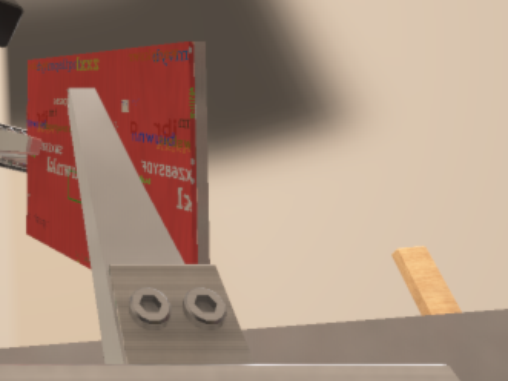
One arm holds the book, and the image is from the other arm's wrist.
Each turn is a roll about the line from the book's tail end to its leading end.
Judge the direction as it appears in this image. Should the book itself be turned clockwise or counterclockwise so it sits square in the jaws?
Clockwise
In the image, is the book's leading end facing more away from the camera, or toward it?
Toward
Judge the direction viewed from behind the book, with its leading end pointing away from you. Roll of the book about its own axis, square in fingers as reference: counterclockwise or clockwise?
Clockwise
